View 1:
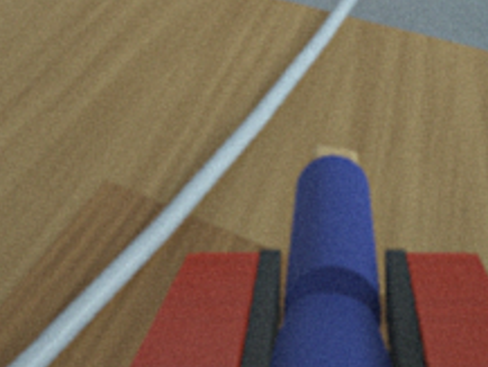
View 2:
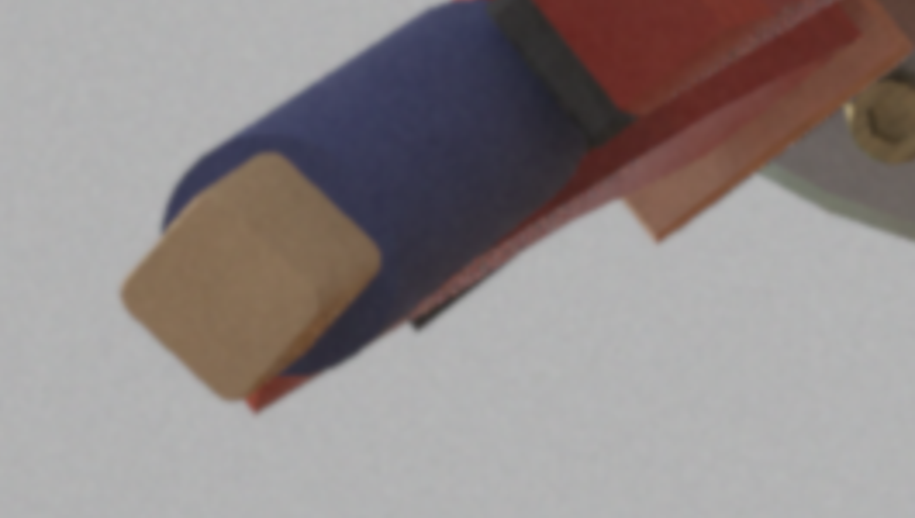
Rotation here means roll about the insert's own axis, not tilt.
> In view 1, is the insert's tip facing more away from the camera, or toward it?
Away
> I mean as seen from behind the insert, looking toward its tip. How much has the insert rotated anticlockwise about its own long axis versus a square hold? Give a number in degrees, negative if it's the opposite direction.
-9
